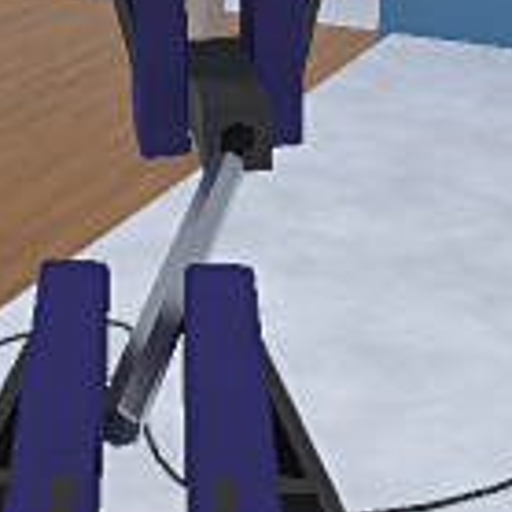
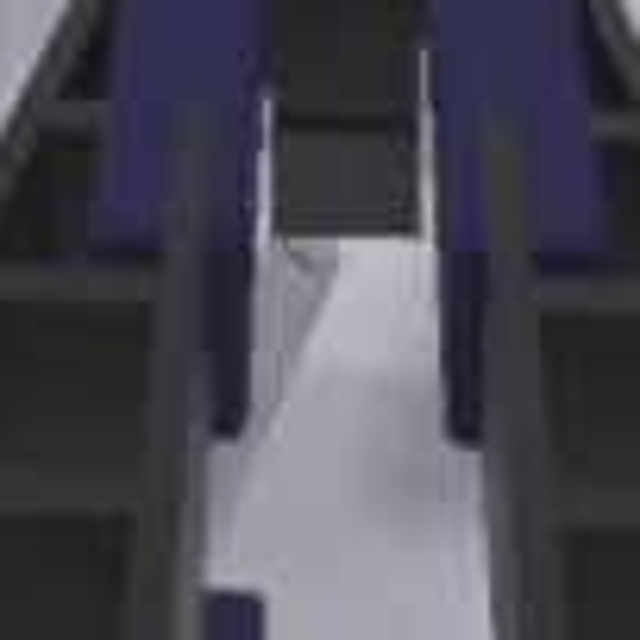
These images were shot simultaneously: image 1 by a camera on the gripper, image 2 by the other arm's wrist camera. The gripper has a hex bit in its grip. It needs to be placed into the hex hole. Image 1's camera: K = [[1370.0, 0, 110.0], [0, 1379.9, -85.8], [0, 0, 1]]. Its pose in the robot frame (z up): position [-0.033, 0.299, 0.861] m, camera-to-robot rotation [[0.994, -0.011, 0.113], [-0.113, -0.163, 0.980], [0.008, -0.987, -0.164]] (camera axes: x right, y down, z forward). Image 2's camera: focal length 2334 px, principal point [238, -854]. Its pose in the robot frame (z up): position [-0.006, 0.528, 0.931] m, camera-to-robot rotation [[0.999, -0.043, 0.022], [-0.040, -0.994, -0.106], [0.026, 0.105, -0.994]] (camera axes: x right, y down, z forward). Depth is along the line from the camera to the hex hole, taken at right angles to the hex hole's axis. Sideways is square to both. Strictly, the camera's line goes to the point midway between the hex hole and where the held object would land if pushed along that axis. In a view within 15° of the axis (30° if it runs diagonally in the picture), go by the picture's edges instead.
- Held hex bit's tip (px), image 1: [227, 167]
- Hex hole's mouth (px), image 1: [237, 139]
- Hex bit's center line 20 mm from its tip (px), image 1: [190, 254]
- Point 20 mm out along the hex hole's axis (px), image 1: [269, 220]
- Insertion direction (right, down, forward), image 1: [-0.08, -0.28, 0.96]
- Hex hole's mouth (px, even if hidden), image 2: [345, 184]
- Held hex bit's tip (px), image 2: [310, 238]
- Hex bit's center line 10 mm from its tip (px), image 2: [249, 377]
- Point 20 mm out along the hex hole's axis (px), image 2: [345, 487]
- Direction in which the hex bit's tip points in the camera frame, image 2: [0.34, -0.91, -0.22]
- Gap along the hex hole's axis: 4.5 mm
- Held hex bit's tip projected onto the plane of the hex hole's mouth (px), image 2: [309, 169]
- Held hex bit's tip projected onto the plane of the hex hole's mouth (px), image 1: [221, 150]
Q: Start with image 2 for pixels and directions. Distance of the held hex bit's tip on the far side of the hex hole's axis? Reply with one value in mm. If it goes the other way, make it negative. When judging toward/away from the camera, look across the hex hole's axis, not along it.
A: 1.3
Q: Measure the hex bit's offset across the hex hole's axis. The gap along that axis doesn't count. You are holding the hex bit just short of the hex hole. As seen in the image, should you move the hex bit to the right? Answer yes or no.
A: Yes
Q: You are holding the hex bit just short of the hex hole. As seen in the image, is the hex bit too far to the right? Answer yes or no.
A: No
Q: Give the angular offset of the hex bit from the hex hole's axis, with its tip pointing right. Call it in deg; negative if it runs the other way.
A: 20.7
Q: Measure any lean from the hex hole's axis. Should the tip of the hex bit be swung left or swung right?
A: It should be swung left.
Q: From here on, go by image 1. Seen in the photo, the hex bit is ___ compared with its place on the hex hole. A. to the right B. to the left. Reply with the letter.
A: B
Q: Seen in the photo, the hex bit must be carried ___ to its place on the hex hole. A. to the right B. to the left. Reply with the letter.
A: A
